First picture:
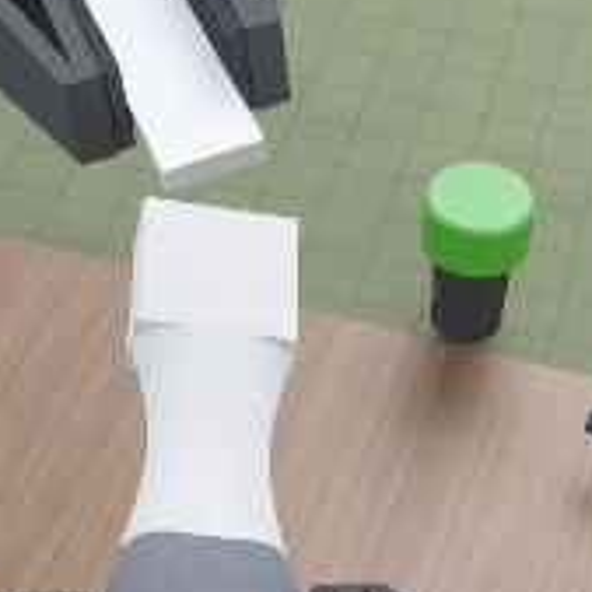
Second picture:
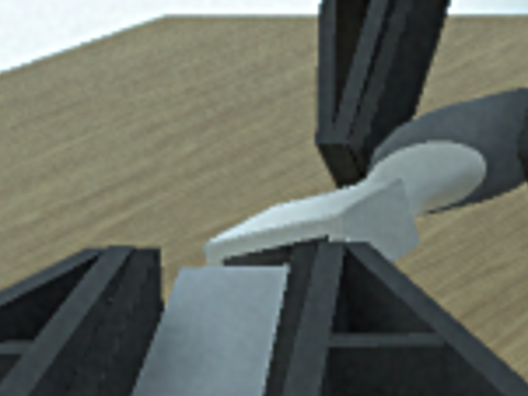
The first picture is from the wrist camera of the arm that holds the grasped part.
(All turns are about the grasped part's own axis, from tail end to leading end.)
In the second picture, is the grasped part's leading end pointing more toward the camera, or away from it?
toward

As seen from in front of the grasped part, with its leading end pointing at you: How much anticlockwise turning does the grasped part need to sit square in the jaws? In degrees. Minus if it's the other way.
-15
